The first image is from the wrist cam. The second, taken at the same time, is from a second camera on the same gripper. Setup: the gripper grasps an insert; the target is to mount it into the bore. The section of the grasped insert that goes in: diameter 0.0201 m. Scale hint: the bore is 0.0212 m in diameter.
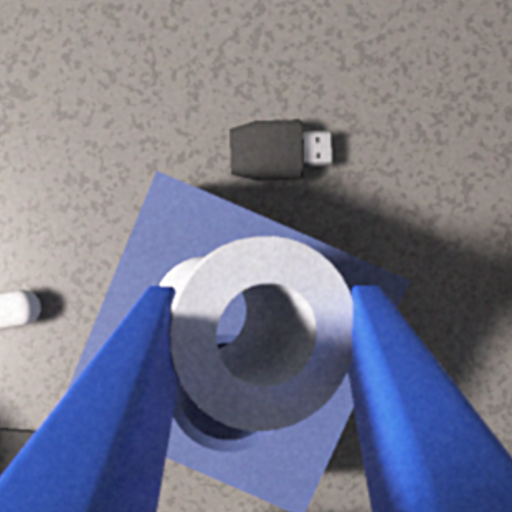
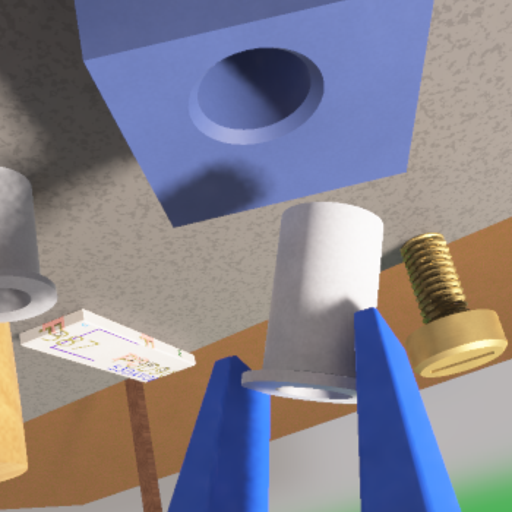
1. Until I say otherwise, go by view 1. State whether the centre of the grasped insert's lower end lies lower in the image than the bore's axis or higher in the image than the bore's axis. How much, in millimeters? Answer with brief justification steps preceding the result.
Leading end at (207, 311), bore at (227, 393)
Gap along the axis ≈ 19.3 mm
Pushed straight in, it lands at (219, 305)
Its miss has a component of 88.0 px toward the top of the picture
Scale that way ≈ 4.74 px/mm
Offset = 88.0 / 4.74 = 18.6 mm
So: 18.6 mm higher
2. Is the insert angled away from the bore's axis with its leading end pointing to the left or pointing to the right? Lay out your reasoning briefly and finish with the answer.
Leading end at (207, 311)
30 mm back along its center line: (259, 332)
If it were straight, that would be at (181, 325)
The difference has a component of 75.7 px to the right
At about 7.03 px/mm, that's 75.7 / 7.03 = 10.8 mm
Its tail end leans asin(10.8 / 30) = 21° that way, so its leading end points to the left
So: Left
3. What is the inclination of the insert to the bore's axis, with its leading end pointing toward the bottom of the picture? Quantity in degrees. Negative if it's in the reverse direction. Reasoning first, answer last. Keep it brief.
Leading end at (207, 311)
30 mm back along its center line: (259, 332)
If it were straight, that would be at (181, 325)
The difference has a component of 7.2 px toward the bottom of the picture
At about 7.02 px/mm, that's 7.2 / 7.02 = 1.0 mm
Its tail end leans asin(1.0 / 30) = 2° that way, so its leading end points toward the top of the picture
So: -2
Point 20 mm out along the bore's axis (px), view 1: (216, 413)
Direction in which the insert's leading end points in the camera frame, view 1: [-0.32, -0.12, 0.94]
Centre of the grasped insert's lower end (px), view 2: (332, 223)
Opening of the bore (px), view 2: (257, 100)
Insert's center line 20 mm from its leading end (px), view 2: (321, 321)
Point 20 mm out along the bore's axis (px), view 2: (281, 192)
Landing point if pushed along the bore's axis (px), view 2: (309, 142)
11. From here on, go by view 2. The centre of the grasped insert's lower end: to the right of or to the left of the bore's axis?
Right
